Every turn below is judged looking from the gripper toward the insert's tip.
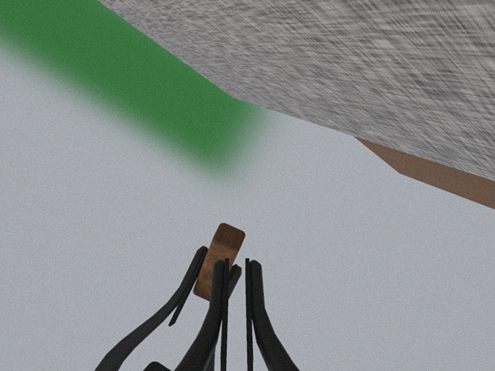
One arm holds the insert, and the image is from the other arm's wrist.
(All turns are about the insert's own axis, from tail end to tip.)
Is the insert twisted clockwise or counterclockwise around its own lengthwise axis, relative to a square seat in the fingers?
clockwise
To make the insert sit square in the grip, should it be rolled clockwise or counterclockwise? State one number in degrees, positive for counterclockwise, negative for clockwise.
+12
